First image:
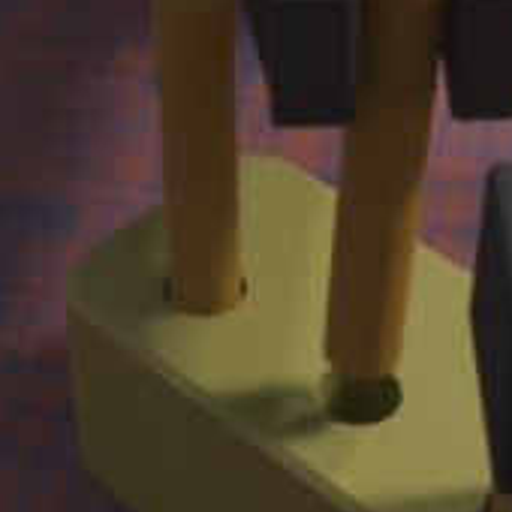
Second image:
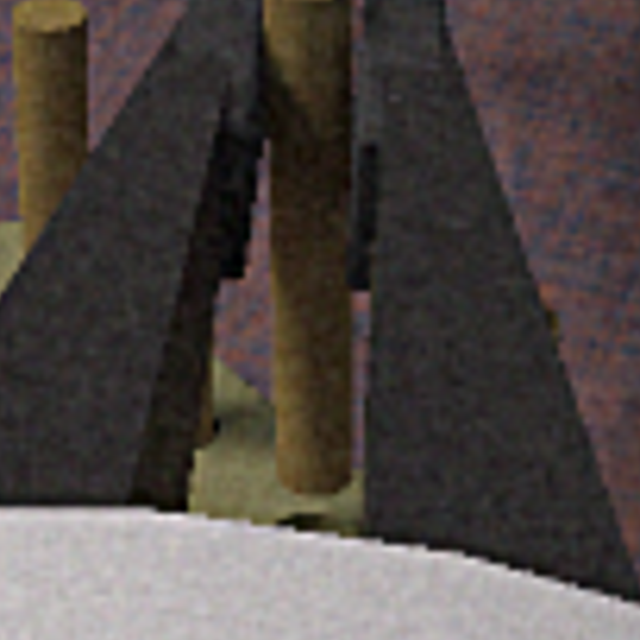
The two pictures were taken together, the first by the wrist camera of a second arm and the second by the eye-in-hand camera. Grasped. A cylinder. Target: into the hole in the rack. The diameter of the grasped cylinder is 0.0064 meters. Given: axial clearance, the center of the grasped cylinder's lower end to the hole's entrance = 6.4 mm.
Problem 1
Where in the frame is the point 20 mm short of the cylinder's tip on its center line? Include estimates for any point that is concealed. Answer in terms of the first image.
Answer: (382, 166)
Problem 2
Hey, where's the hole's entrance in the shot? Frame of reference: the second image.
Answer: (313, 542)
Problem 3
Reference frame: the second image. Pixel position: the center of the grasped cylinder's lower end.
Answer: (316, 471)
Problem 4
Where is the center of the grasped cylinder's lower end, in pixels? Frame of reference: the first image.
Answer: (362, 350)
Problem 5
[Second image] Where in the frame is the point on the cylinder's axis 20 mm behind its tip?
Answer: (313, 262)
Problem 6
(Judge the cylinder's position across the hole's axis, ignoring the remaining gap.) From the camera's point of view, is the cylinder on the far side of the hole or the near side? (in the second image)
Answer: The far side
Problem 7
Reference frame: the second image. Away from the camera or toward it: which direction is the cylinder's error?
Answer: Away from the camera.
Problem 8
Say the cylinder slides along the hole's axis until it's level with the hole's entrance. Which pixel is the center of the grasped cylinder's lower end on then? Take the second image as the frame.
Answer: (312, 532)
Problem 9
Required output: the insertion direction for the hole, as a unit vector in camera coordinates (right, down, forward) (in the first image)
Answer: [0.08, 0.70, 0.71]
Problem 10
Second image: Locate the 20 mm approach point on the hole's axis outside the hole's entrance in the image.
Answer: (323, 343)
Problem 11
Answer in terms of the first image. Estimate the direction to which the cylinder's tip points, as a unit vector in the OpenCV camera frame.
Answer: [0.02, 0.70, 0.72]
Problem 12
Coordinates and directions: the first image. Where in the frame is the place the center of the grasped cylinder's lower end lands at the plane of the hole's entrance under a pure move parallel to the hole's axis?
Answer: (360, 404)
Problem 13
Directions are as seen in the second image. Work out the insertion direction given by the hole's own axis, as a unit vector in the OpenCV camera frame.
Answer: [-0.02, 0.85, 0.52]
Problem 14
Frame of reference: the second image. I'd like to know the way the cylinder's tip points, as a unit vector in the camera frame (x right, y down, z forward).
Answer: [0.03, 0.86, 0.51]
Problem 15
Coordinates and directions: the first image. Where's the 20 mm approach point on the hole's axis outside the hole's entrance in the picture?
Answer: (364, 218)
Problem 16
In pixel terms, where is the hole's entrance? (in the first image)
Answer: (358, 393)
